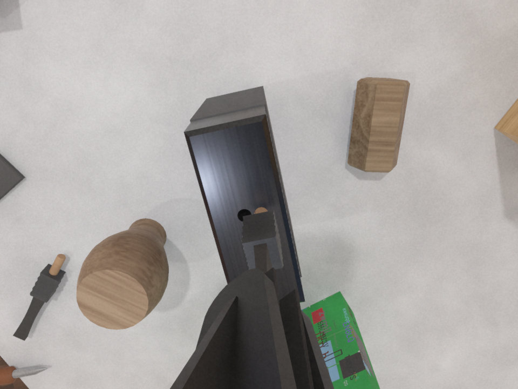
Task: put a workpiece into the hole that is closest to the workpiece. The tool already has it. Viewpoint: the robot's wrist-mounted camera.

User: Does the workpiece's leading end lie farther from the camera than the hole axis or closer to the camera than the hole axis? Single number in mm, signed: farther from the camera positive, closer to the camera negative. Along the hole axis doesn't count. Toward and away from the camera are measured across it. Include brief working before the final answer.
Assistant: Tip at (261, 212), hole at (244, 215)
Gap along the axis ≈ 2.2 mm
Pushed straight in, it lands at (261, 210)
Its miss has a component of 5.6 px closer to the camera
Scale that way ≈ 2.85 px/mm
Offset = 5.6 / 2.85 = 2.0 mm
Answer: -2.0
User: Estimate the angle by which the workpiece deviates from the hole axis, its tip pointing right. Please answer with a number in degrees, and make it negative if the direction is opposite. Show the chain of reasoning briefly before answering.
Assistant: Tip at (261, 212)
30 mm back along its center line: (263, 261)
If it were straight, that would be at (262, 262)
The difference has a component of 0.1 px right
At about 4.03 px/mm, that's 0.1 / 4.03 = 0.0 mm
Its tail end leans asin(0.0 / 30) = 0° that way
Answer: 0
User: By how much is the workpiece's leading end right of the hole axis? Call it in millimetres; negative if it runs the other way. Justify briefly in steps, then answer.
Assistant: Tip at (261, 212), hole at (244, 215)
Gap along the axis ≈ 2.2 mm
Pushed straight in, it lands at (261, 210)
Its miss has a component of 16.6 px right
Scale that way ≈ 3.11 px/mm
Offset = 16.6 / 3.11 = 5.3 mm
Answer: 5.3
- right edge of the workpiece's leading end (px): (267, 213)
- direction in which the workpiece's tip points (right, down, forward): [-0.01, -0.36, 0.93]
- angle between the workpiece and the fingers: 0°
